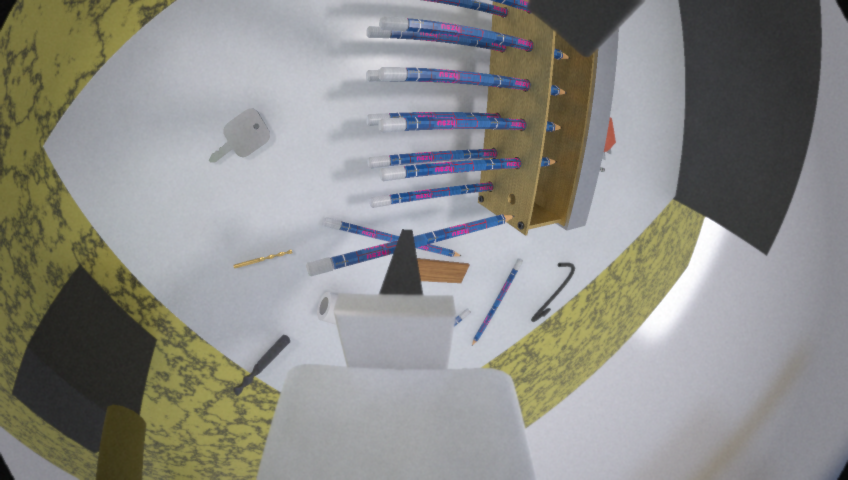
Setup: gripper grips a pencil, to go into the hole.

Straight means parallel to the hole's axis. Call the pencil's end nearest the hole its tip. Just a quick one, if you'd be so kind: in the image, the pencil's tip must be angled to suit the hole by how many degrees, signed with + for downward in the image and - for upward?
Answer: +3°
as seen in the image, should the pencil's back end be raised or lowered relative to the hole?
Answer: it should be raised.
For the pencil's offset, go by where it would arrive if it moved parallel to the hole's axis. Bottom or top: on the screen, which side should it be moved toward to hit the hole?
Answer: top
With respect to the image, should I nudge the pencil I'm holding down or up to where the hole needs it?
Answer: up
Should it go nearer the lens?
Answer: No
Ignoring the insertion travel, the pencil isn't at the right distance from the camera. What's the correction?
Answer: Move it farther from the camera.
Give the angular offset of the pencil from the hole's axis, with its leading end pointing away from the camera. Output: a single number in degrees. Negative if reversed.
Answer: +3
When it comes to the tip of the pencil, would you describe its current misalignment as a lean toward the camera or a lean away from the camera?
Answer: Away
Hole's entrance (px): (511, 199)
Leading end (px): (514, 216)
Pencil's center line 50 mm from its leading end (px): (454, 231)
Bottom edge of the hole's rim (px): (512, 204)
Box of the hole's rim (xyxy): [508, 193, 515, 204]
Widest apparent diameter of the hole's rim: 11 px
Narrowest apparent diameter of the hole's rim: 7 px
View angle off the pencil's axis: 47 degrees
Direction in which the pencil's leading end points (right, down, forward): [0.88, -0.23, 0.42]
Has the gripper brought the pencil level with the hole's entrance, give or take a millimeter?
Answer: No
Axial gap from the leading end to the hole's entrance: 6 mm
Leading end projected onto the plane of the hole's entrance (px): (520, 214)
